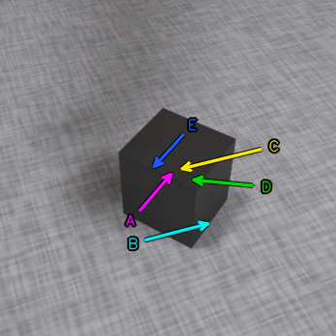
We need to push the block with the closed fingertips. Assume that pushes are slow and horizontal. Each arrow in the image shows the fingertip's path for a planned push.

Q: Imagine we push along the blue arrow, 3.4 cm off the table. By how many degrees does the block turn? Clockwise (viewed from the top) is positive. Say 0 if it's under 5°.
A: -37
